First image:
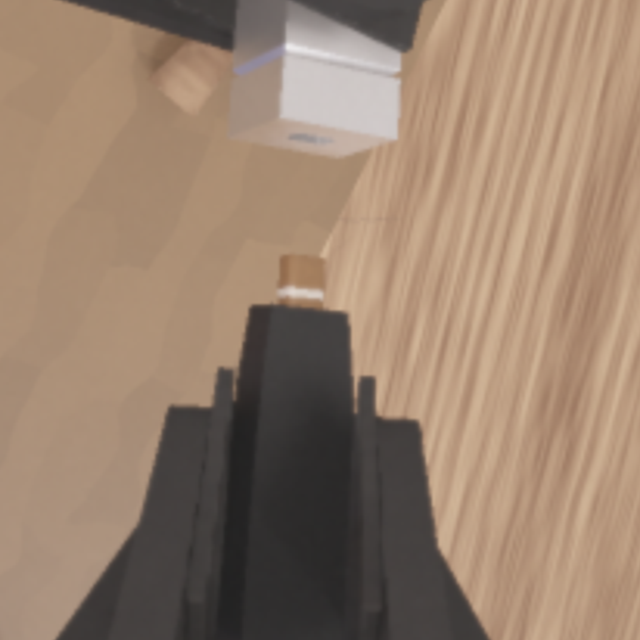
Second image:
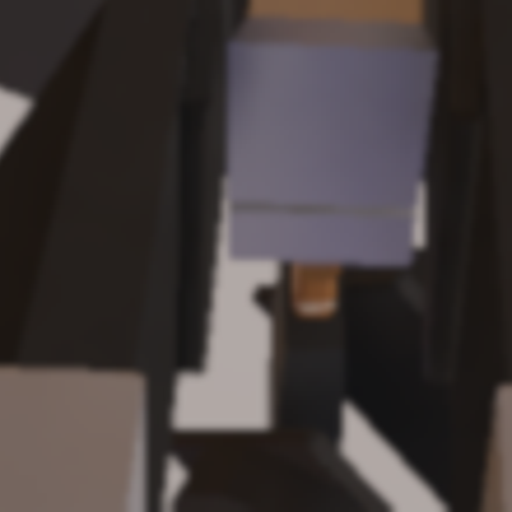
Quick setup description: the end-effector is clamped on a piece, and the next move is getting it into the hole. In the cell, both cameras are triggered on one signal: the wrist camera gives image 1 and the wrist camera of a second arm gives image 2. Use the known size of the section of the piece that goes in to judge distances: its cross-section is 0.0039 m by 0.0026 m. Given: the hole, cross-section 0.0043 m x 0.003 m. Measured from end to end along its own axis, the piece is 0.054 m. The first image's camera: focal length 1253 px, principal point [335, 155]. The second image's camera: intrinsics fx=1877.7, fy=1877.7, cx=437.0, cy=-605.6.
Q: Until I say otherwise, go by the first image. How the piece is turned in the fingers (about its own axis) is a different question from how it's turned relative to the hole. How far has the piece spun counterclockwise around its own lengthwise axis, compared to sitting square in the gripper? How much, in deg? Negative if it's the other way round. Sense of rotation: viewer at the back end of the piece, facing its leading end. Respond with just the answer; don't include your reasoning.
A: -32
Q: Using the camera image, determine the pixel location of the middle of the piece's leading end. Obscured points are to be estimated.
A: [303, 256]
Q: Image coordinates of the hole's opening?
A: [311, 139]
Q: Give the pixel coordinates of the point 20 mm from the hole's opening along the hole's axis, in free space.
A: [297, 355]
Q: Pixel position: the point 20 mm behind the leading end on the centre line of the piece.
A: [289, 481]
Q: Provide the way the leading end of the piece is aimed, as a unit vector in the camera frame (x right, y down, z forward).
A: [0.05, -0.98, 0.20]
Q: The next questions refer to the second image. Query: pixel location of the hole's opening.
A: [324, 166]
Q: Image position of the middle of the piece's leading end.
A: [316, 253]
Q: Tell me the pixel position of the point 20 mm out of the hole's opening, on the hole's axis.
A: [314, 317]
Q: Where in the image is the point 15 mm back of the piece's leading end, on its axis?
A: [308, 356]
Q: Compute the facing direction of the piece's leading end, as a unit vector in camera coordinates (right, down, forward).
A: [0.08, -0.77, -0.63]
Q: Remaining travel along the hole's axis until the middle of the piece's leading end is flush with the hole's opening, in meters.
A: 0.0111 m
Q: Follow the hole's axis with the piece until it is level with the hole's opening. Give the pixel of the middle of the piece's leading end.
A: [321, 166]
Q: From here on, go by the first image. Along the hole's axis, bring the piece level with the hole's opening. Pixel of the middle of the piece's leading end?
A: [310, 139]
